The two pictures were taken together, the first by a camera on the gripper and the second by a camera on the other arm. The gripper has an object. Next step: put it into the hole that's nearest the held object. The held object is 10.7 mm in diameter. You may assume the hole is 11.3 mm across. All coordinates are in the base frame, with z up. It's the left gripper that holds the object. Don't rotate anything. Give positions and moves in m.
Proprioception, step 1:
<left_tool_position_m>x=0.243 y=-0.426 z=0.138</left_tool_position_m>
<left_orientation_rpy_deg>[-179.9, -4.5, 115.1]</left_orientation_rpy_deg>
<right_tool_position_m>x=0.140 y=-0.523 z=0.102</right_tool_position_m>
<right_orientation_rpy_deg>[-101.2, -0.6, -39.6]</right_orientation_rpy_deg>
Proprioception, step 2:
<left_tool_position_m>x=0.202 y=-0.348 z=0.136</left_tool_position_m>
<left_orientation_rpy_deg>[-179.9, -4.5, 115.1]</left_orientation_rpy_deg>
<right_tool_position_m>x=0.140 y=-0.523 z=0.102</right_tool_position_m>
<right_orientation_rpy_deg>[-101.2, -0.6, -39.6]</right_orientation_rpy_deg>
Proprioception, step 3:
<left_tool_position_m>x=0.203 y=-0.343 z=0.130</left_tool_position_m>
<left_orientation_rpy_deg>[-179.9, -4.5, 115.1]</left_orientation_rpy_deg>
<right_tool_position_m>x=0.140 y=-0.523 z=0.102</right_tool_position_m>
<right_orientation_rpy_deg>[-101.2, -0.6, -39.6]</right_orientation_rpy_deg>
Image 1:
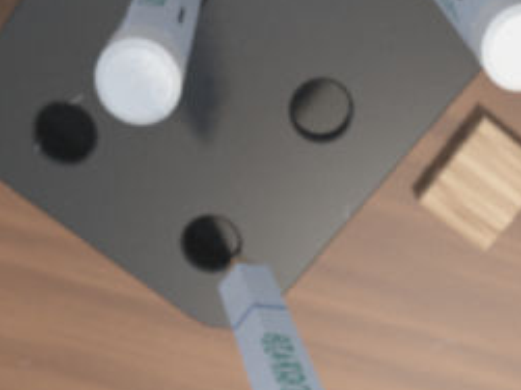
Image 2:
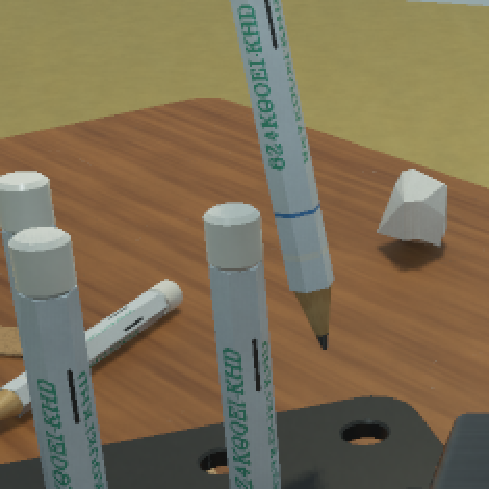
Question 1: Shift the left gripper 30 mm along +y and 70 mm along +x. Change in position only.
x=0.070 y=0.030 z=0.000
